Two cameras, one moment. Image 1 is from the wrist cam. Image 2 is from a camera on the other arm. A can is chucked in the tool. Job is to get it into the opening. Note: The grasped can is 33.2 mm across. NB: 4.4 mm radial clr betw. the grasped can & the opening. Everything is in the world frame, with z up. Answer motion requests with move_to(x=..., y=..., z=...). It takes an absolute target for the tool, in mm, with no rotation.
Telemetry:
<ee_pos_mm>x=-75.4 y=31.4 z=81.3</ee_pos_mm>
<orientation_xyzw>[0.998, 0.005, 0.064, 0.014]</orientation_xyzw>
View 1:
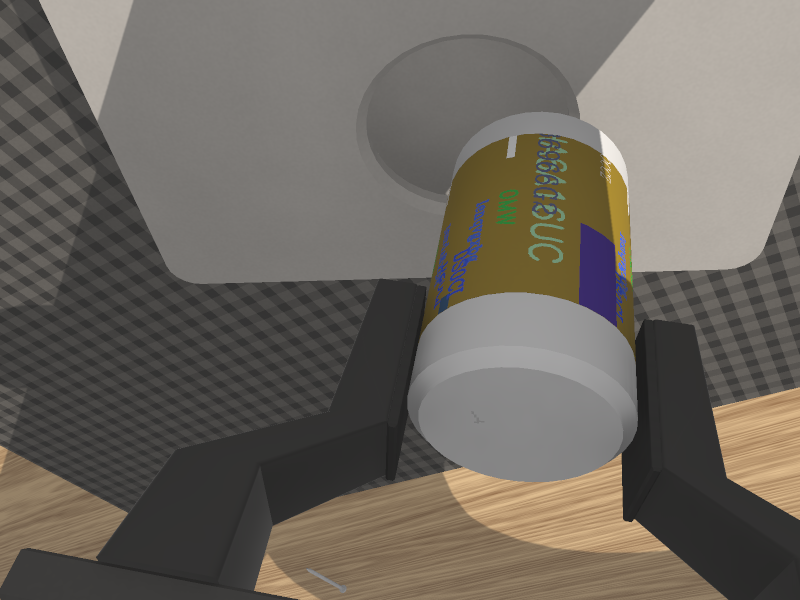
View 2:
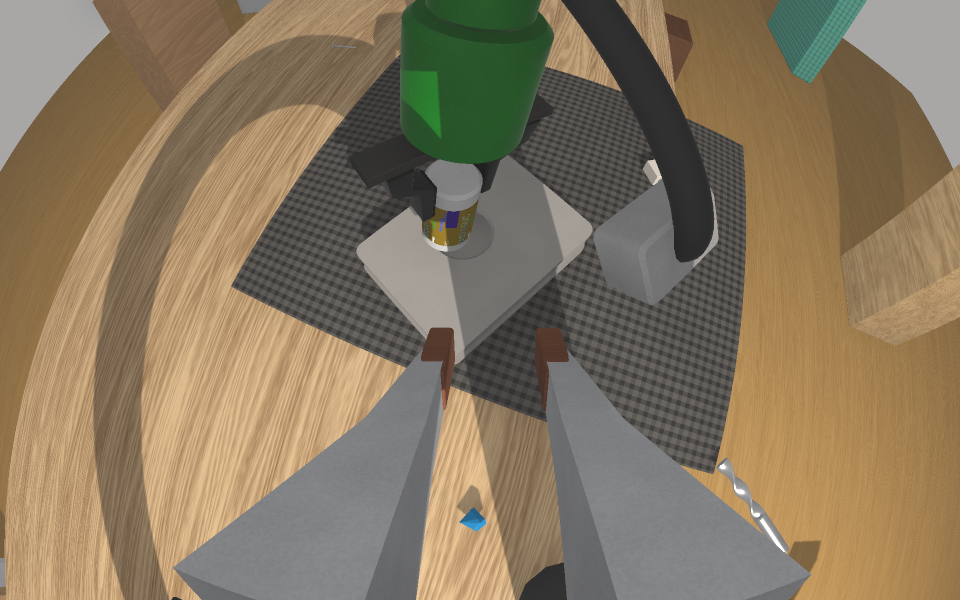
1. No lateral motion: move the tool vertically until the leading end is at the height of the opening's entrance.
move_to(x=-75.4, y=31.4, z=68.4)
